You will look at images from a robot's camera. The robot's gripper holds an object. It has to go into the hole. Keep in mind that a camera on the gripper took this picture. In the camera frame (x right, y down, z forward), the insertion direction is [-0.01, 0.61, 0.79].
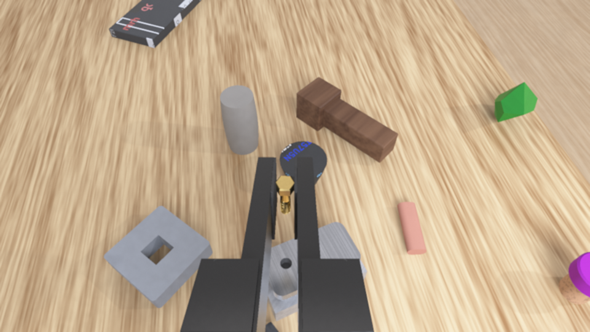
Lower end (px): (285, 209)
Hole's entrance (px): (286, 263)
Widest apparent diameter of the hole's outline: 12 px
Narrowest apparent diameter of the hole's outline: 11 px
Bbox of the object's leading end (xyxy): [280, 205, 290, 214]
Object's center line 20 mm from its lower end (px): (285, 185)
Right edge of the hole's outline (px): (292, 263)
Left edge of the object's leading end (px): (280, 210)
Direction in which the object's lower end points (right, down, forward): [-0.01, 0.61, 0.79]
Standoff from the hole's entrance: 42 mm
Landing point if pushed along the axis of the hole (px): (286, 249)
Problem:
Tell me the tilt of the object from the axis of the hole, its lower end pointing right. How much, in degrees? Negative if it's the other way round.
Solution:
0
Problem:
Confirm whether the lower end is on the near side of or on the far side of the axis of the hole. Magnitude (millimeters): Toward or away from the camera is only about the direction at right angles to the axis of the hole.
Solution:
Far side, 8 mm
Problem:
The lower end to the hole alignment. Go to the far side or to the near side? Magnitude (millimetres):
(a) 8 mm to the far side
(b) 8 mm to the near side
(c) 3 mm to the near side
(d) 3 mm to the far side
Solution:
b
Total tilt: 0°
